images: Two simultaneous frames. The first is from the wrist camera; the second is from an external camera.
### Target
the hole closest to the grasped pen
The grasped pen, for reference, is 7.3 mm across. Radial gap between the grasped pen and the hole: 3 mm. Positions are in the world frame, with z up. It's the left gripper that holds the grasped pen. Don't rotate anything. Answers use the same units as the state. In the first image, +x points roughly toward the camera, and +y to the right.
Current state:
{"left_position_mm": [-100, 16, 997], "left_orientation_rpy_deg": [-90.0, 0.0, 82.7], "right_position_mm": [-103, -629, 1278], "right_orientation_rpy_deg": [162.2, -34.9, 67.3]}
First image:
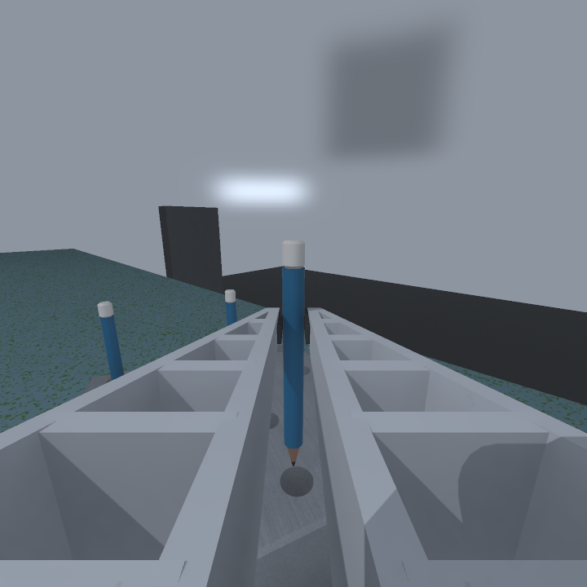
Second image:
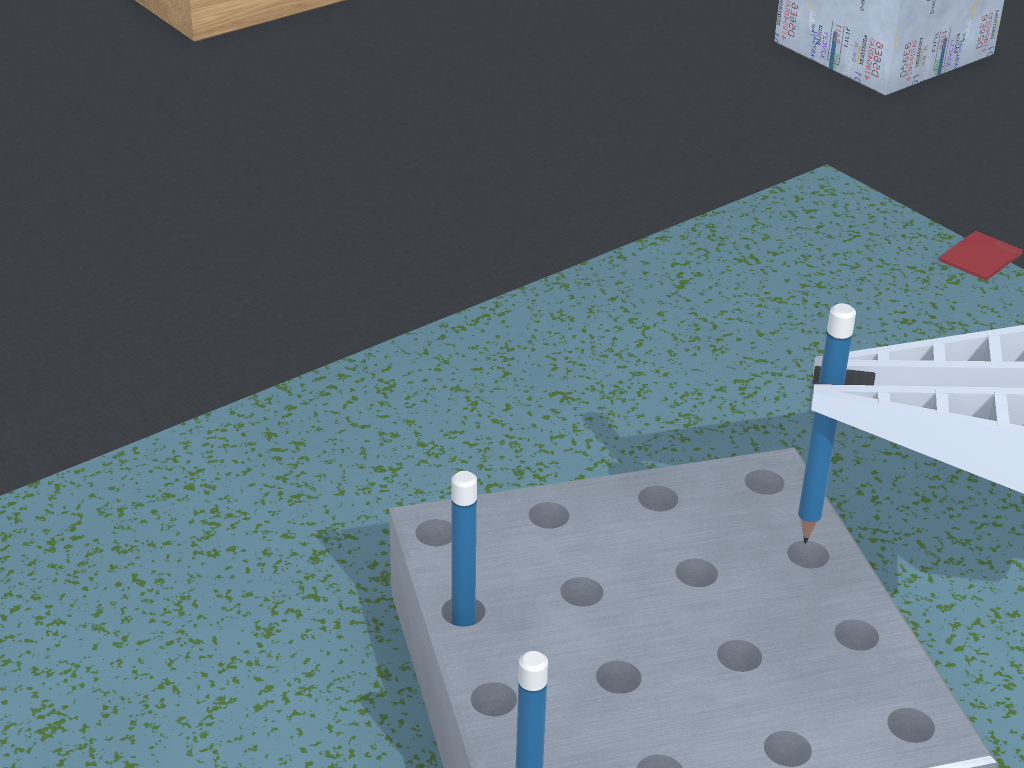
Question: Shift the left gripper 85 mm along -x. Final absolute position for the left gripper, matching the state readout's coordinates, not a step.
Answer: [-185, 16, 997]

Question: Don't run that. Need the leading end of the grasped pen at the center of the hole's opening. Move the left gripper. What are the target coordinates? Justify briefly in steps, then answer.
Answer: Now at [-100, 16, 997]
Move by [2, 1, -6]
x: -100 + 2 = -98
y: 16 + 1 = 17
z: 997 - 6 = 991
=> [-98, 17, 991]
